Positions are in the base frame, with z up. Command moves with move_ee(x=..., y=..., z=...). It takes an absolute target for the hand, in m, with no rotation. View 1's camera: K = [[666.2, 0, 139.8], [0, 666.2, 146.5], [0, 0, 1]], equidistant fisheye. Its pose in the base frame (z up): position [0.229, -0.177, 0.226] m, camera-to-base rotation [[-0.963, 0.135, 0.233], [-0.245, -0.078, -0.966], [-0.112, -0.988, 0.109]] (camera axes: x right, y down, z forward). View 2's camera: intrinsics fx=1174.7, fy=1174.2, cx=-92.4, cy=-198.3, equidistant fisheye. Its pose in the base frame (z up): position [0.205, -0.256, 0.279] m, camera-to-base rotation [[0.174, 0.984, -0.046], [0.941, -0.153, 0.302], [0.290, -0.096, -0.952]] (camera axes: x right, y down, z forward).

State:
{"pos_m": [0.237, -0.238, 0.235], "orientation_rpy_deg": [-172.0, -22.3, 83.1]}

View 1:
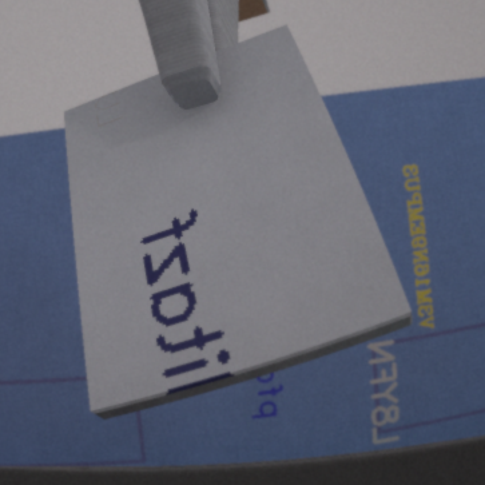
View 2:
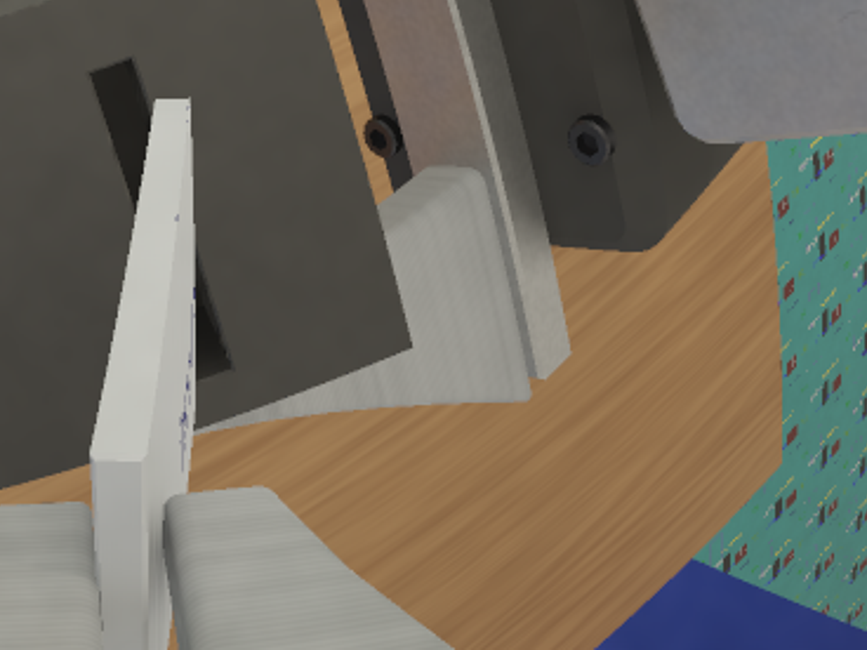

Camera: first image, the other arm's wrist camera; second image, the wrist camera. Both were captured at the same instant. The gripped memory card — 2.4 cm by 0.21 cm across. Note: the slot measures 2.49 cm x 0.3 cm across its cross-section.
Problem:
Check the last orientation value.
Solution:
[-172.0, -22.3, 83.1]
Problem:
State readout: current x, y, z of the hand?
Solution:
[0.237, -0.238, 0.235]
